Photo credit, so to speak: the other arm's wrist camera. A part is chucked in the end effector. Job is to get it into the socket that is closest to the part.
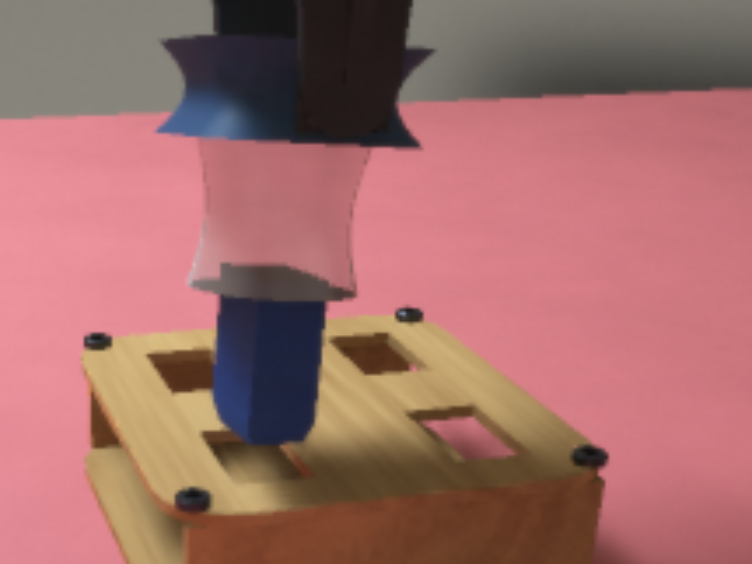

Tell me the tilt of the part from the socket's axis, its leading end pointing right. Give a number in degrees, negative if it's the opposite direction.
-3
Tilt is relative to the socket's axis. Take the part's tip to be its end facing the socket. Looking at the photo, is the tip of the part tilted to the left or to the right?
To the left.
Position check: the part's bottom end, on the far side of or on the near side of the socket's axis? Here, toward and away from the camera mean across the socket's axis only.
Near side
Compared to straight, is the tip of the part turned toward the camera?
Yes
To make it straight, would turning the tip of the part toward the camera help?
No
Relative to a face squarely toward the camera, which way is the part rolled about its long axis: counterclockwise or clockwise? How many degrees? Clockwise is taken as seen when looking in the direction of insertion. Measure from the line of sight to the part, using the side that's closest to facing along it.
Counterclockwise, 20°
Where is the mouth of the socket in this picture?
[254, 453]
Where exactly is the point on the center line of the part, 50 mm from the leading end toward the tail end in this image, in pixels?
[283, 145]
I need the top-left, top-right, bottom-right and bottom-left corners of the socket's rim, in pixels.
[198, 432], [273, 424], [315, 476], [234, 485]
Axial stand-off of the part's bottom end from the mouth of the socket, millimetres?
7.0 mm
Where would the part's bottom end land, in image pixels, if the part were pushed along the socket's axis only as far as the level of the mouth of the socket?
[258, 466]
